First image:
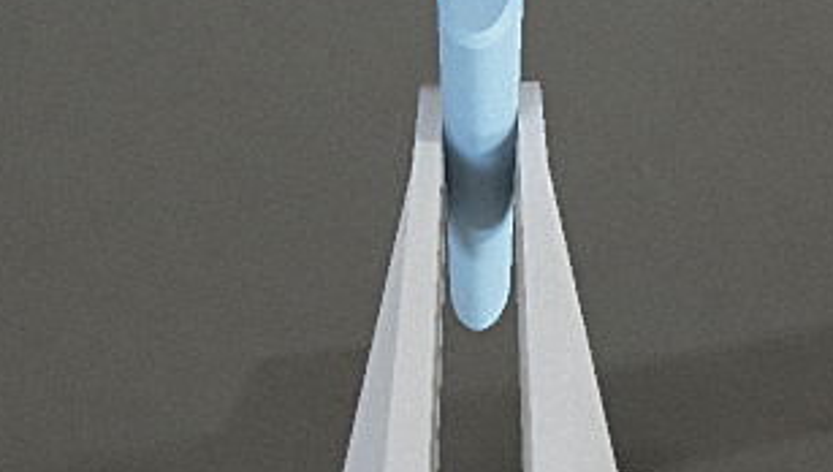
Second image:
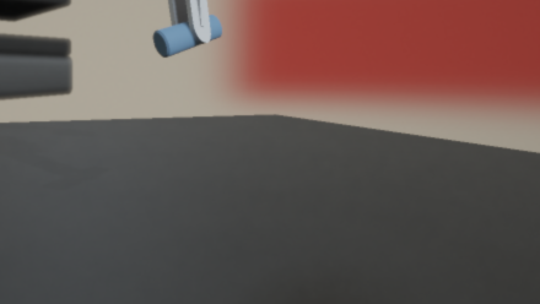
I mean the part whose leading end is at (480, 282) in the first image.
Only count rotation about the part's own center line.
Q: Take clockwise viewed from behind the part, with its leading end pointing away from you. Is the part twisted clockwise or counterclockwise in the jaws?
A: Clockwise
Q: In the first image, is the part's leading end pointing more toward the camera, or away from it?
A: Away
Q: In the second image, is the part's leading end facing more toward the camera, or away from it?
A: Toward
